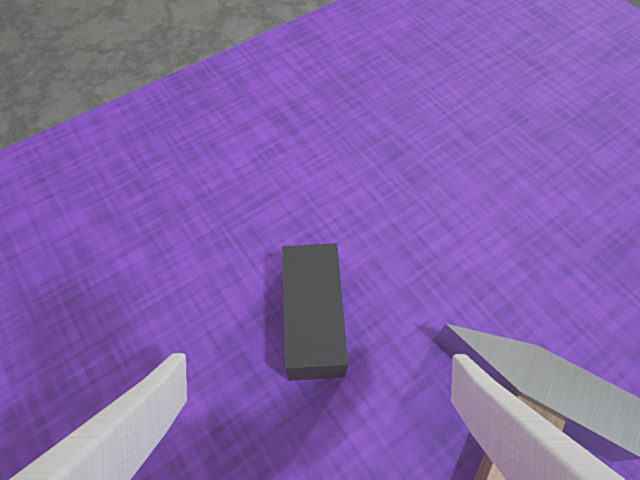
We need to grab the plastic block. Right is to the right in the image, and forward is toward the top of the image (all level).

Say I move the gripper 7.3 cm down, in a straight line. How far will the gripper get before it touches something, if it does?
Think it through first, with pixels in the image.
Path of the gripper's tip: (319, 378) to (318, 410)
Height above the table: 5.8 cm to -1.4 cm
After 5.5 cm, a finger hits the table at (429, 423).
Answer: About 5.5 cm

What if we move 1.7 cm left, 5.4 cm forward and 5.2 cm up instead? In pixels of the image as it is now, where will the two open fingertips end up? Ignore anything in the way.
(109, 156) and (413, 157)

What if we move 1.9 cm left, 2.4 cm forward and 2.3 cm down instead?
(163, 329) and (384, 330)
